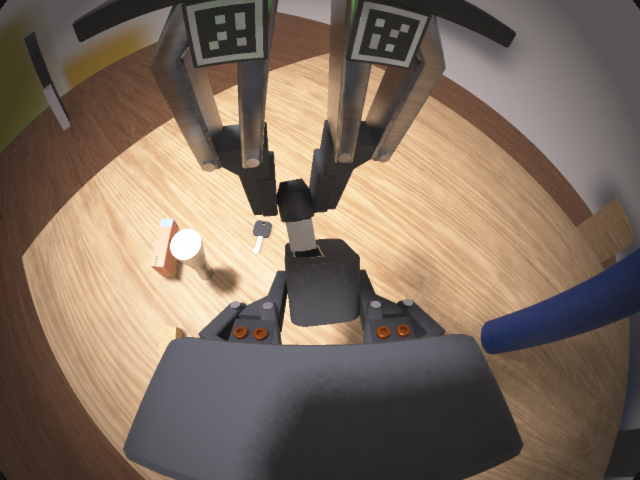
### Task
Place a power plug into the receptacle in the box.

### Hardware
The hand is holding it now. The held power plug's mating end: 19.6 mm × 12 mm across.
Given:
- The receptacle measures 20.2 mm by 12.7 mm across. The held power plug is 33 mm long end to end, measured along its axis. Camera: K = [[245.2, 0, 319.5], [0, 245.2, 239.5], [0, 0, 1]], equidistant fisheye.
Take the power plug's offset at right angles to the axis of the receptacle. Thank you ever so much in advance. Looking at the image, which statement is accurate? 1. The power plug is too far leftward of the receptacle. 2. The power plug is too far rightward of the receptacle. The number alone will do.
1
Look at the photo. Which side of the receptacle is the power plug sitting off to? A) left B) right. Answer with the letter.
A
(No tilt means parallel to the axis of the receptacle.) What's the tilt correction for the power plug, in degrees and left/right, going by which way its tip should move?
6° left
